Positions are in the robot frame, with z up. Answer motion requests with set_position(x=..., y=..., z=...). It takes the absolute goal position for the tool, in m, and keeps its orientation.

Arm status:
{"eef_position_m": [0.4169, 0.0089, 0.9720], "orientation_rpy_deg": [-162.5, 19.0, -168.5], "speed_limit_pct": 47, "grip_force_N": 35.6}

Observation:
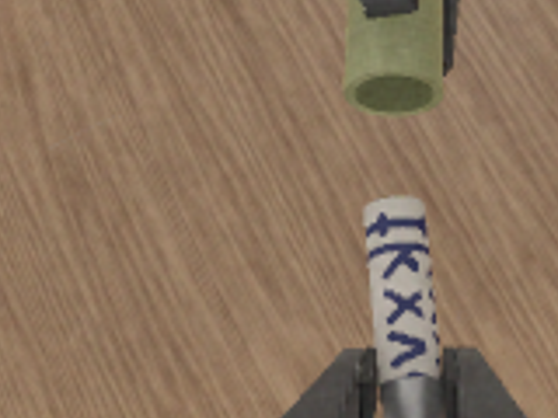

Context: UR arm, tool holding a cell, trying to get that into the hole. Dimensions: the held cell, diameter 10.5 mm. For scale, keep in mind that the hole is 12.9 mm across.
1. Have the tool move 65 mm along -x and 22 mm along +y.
set_position(x=0.3519, y=0.0309, z=0.9720)
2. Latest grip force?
35.6 N
